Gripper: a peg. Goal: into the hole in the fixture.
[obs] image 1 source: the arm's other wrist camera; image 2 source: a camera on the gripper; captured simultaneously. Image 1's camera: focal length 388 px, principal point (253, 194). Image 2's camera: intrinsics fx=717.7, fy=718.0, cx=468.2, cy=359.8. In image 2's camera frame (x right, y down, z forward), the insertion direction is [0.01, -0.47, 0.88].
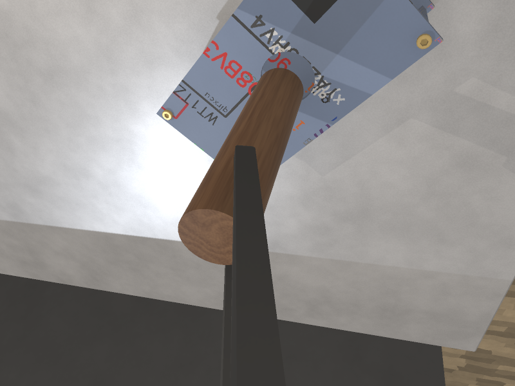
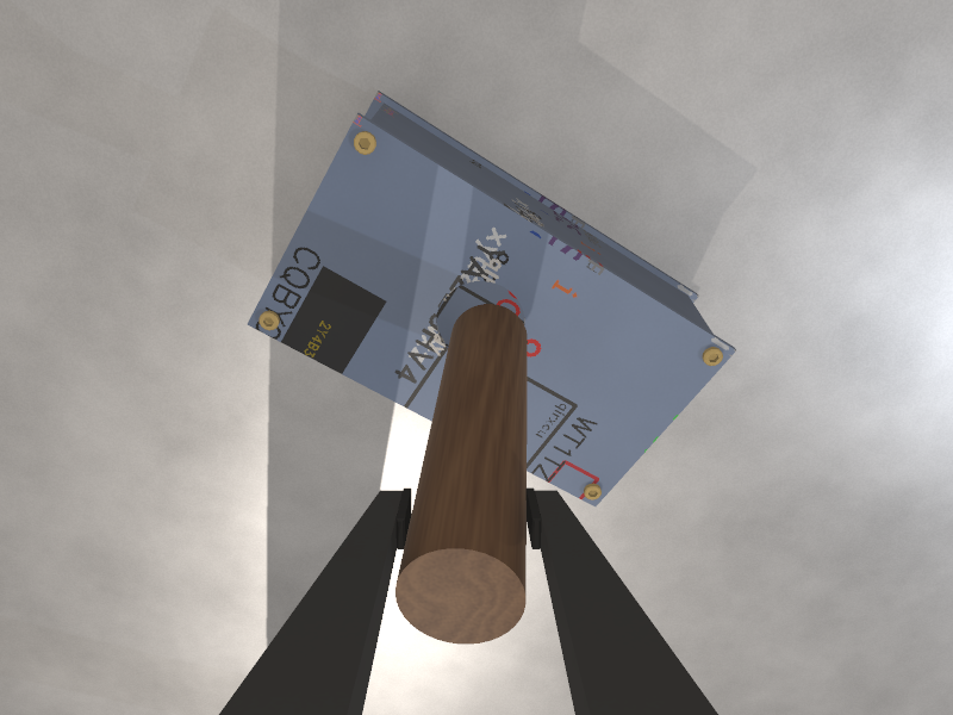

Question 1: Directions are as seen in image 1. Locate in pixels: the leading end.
(280, 90)

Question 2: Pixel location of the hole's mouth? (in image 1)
(287, 78)

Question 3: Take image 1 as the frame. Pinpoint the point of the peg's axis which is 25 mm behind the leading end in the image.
(269, 114)

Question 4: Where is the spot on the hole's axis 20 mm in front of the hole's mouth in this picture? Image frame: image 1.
(279, 98)

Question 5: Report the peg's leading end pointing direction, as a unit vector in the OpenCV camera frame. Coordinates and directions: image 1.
[0.24, -0.62, 0.74]

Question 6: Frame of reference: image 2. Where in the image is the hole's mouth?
(480, 322)

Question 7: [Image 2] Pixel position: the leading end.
(489, 338)

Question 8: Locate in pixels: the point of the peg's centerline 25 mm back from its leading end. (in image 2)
(484, 379)

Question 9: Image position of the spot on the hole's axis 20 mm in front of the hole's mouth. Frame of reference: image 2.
(480, 351)

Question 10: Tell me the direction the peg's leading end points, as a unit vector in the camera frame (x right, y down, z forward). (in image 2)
[0.07, -0.47, 0.88]

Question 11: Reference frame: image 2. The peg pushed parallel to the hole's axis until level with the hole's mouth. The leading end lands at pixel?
(488, 326)

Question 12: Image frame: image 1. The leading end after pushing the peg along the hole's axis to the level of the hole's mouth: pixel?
(283, 82)

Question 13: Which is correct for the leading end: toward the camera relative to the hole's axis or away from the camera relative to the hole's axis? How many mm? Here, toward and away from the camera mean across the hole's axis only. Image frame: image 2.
2 mm away

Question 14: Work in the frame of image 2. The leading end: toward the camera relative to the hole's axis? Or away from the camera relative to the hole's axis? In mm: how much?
2 mm away

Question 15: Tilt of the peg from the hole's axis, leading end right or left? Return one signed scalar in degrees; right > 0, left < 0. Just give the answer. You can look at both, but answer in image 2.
3

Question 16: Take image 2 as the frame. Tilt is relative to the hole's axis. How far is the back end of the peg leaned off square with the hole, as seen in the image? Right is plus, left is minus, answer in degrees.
-3°

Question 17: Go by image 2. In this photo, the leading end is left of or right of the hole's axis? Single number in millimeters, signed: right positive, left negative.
3

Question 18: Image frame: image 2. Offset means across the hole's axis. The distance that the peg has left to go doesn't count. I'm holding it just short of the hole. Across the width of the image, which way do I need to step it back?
To the left.
